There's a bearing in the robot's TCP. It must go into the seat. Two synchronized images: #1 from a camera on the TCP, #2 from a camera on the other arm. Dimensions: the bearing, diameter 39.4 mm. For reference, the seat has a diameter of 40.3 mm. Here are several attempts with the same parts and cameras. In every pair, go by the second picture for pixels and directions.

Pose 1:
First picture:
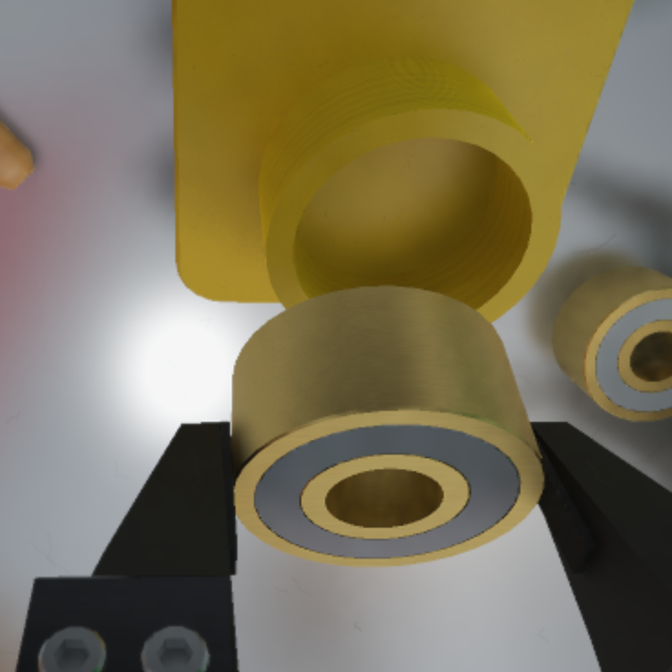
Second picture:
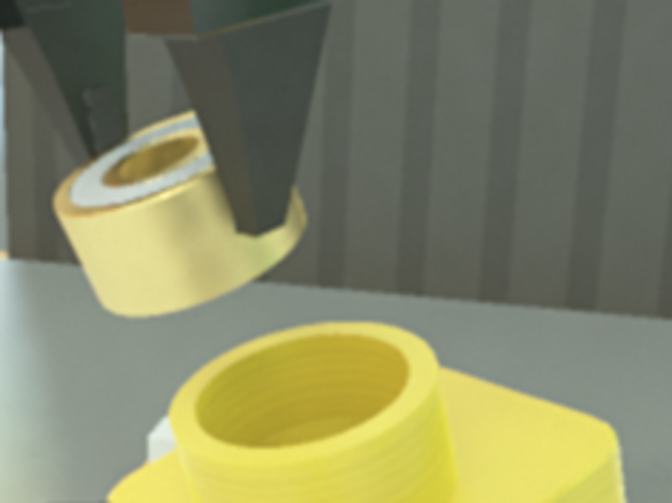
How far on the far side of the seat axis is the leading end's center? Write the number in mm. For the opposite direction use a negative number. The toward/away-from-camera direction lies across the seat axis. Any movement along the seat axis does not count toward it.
+6.8
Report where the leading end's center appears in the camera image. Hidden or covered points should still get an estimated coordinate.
[201, 253]

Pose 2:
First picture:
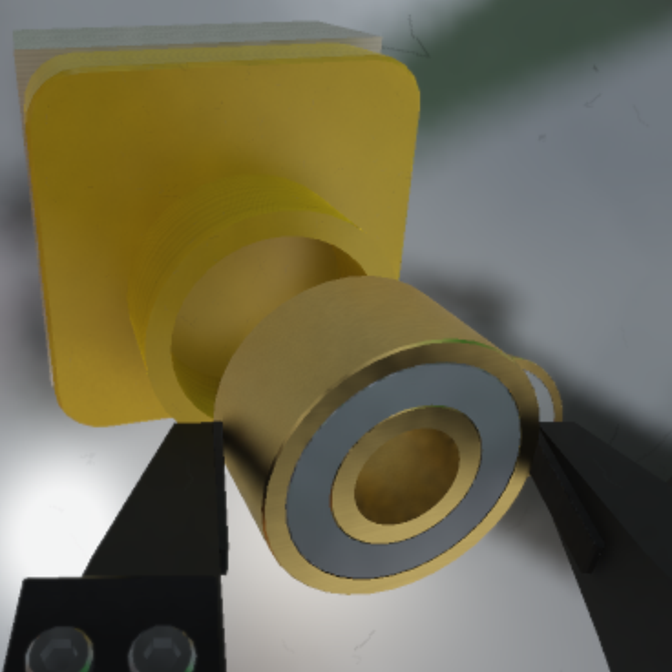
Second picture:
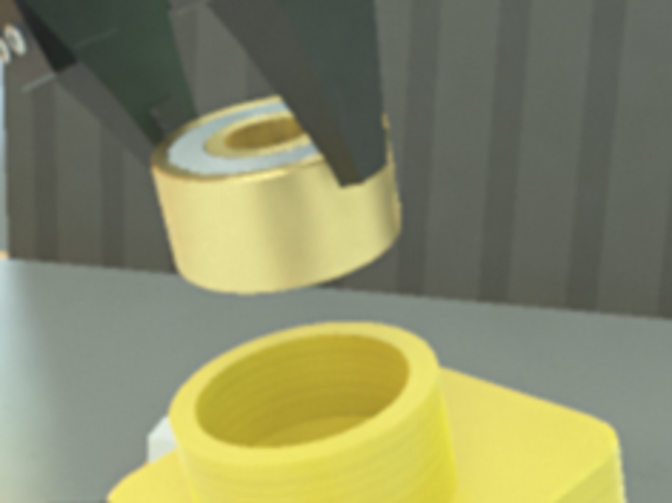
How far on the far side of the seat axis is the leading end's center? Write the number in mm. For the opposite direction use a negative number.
+2.5
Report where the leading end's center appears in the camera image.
[287, 238]
